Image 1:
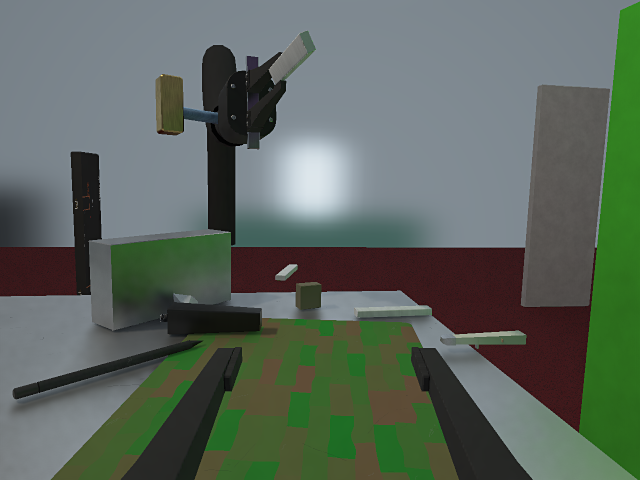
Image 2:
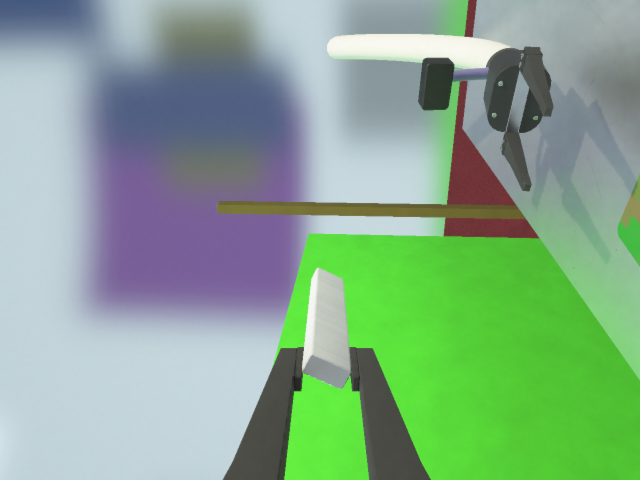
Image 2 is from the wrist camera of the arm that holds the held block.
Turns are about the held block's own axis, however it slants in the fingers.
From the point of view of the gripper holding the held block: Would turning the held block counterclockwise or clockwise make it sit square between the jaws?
counterclockwise
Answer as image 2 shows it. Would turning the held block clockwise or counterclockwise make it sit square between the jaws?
counterclockwise
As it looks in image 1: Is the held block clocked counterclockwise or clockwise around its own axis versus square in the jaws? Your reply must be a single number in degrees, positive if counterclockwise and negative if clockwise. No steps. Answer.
26
